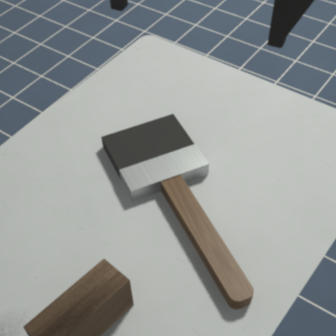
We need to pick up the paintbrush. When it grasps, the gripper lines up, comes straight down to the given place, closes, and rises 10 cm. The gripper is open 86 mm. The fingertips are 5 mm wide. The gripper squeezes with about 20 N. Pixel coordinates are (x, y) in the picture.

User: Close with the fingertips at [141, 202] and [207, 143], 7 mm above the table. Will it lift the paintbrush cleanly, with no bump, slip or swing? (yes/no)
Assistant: yes
